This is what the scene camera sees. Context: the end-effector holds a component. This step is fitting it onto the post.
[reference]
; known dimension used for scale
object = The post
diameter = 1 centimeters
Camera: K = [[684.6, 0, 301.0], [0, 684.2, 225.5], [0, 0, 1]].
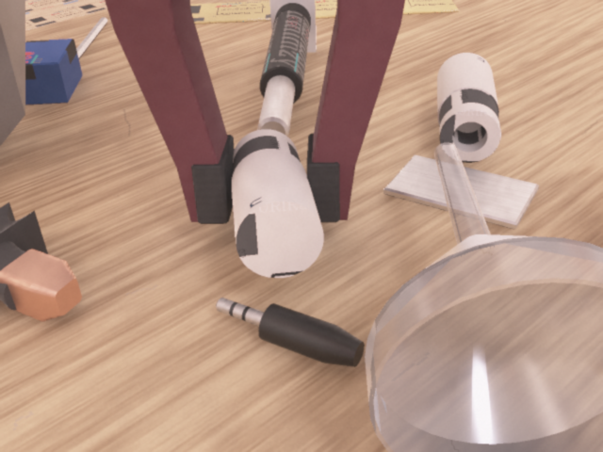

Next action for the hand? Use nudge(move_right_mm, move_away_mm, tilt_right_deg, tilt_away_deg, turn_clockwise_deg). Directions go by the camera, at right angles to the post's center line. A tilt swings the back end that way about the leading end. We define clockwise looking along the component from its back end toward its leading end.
nudge(0.7, 2.2, -8, 8, 0)
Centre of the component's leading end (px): [265, 160]
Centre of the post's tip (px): [272, 132]
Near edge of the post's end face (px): [274, 121]
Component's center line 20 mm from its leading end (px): [270, 190]
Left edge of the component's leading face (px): [232, 155]
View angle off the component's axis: 24°
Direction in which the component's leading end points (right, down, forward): [-0.12, -0.48, 0.87]
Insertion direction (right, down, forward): [0.05, -0.58, 0.82]
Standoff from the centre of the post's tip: 21.3 mm
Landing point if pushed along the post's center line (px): [271, 126]
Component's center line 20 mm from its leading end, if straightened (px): [258, 198]
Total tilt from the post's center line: 12°
